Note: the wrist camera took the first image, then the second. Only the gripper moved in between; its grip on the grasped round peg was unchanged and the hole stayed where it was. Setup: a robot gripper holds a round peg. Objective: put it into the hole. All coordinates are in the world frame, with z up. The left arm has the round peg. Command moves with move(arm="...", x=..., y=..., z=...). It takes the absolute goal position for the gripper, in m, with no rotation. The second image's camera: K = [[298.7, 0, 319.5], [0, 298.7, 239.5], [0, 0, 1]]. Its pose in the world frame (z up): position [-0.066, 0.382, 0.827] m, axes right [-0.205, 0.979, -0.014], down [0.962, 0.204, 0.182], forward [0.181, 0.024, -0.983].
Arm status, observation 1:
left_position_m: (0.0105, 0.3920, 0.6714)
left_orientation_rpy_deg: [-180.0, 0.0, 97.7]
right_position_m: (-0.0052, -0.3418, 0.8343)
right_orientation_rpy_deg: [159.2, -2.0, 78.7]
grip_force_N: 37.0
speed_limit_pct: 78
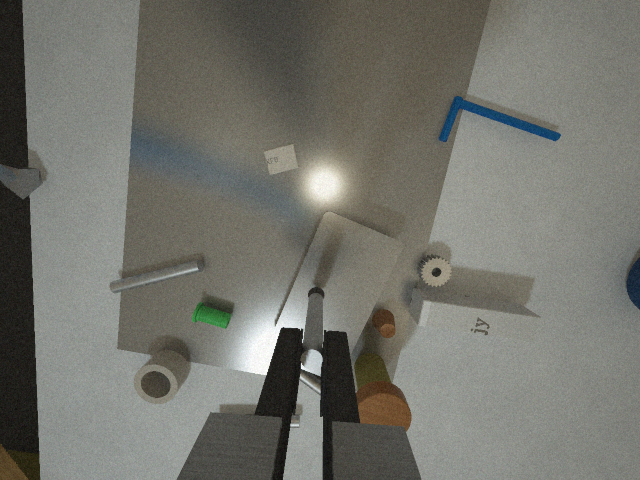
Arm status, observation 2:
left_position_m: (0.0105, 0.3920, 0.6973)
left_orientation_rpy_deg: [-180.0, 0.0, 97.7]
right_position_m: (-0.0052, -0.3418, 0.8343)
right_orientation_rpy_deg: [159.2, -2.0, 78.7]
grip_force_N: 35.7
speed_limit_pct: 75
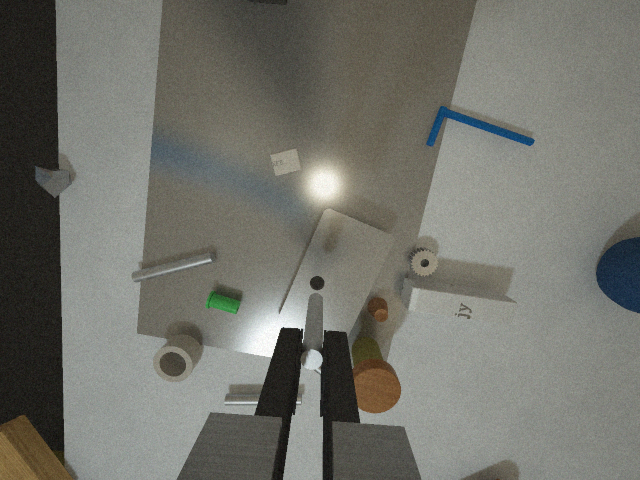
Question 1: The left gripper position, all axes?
(0.0105, 0.3920, 0.6973)
